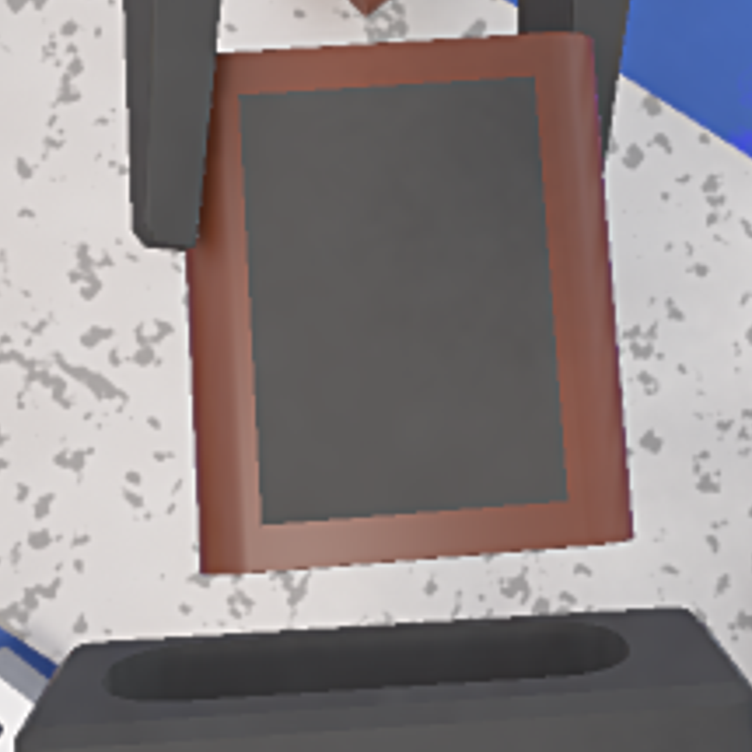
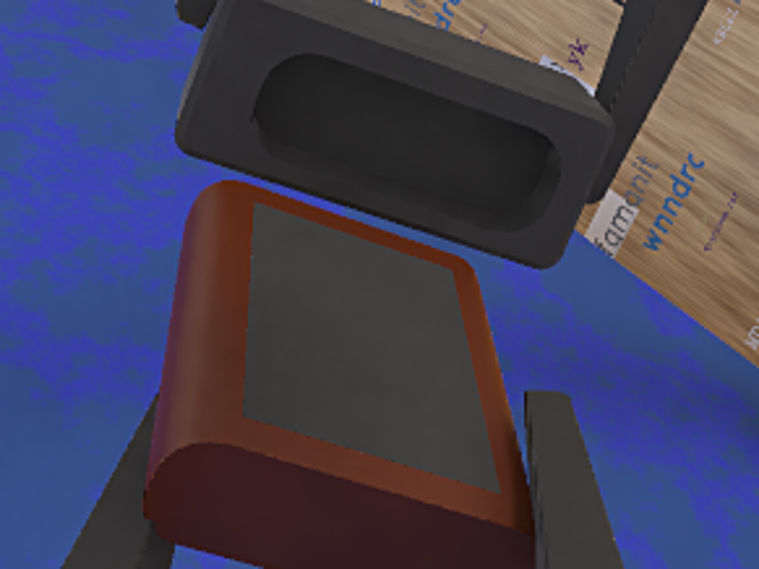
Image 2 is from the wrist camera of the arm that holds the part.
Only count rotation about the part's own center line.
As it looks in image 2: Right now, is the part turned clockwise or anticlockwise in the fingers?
Clockwise
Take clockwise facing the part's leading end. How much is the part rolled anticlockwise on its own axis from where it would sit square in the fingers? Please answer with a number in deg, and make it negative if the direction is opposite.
25
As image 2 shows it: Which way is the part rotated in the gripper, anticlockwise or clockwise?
Clockwise
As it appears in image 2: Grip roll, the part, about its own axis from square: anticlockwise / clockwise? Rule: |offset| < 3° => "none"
Clockwise
